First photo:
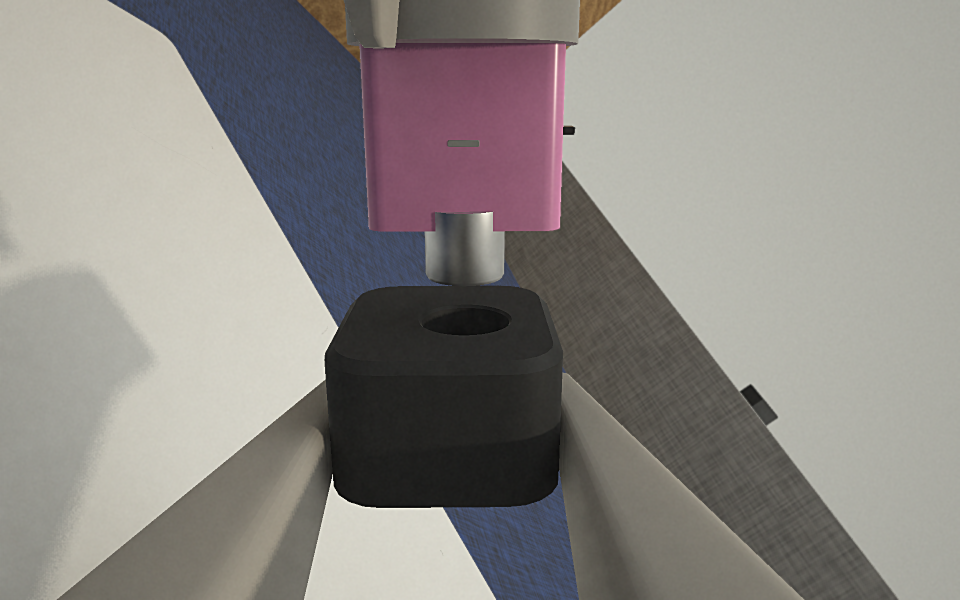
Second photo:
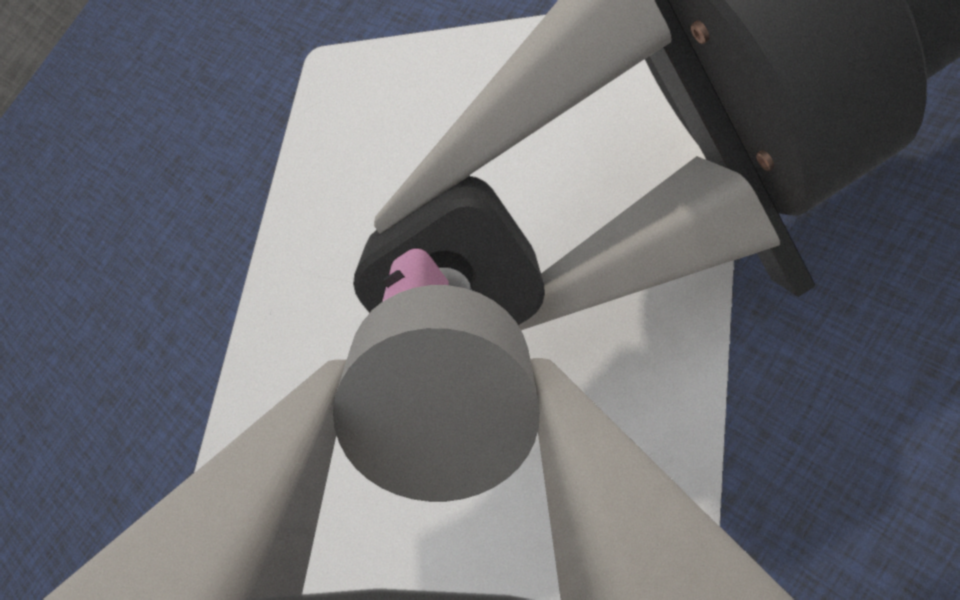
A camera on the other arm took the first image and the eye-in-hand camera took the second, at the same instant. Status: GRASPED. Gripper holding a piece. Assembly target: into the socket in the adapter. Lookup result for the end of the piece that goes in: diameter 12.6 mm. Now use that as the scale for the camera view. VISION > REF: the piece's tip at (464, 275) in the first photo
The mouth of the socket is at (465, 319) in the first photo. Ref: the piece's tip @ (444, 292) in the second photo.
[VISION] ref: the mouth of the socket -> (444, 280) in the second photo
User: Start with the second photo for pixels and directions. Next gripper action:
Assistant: It's lined up and straight, so guide it straight in.
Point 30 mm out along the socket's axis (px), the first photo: (463, 131)
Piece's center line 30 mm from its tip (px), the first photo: (463, 80)
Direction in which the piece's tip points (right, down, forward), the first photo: [0.00, 0.95, 0.30]
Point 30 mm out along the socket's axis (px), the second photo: (441, 337)
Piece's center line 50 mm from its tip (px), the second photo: (437, 414)
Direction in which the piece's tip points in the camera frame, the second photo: [-0.02, -0.41, 0.91]
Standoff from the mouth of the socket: 7.4 mm
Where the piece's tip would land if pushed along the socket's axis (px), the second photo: (444, 280)
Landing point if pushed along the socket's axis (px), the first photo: (465, 319)
